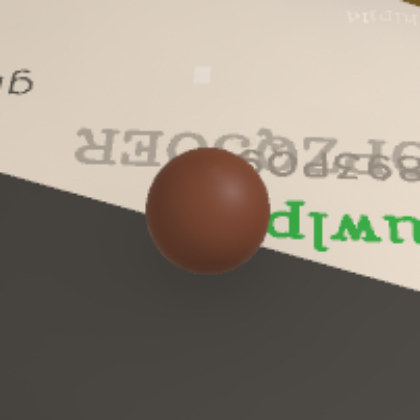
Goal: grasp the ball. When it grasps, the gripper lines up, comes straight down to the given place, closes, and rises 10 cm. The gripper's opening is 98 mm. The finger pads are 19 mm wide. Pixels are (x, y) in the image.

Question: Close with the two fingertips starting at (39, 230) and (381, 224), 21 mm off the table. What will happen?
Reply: It's held firmly, and lifts cleanly.
